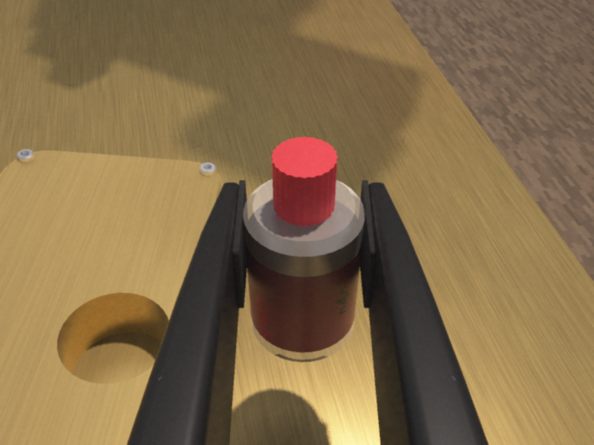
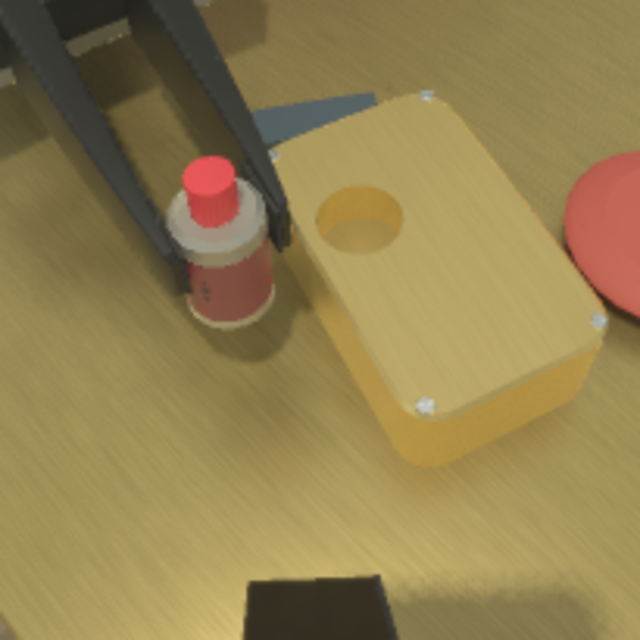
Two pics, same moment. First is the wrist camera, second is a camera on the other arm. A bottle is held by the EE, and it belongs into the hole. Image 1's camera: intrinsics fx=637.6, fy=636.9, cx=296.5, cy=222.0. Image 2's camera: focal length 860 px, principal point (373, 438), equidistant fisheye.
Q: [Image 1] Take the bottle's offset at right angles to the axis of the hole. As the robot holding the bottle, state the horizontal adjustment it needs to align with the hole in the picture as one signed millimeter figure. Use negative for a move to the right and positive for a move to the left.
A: +44 mm
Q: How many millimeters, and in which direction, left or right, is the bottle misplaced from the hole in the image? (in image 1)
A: 44 mm, right
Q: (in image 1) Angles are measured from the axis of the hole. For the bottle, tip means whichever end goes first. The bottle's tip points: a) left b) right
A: b
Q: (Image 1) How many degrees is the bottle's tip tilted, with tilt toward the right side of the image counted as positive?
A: 3°
